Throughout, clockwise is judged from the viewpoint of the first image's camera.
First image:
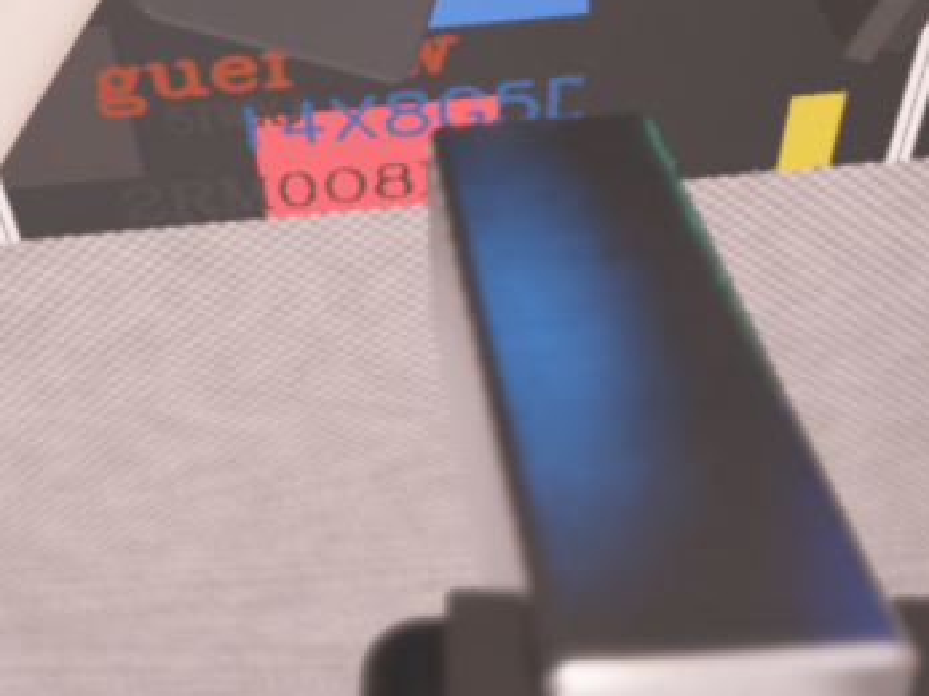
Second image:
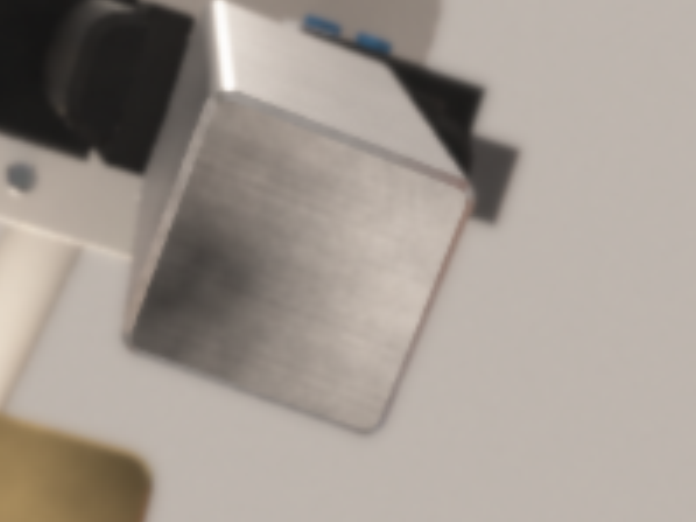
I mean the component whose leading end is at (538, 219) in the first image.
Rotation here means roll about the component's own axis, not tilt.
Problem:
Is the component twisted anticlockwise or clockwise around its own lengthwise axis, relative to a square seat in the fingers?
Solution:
Anticlockwise
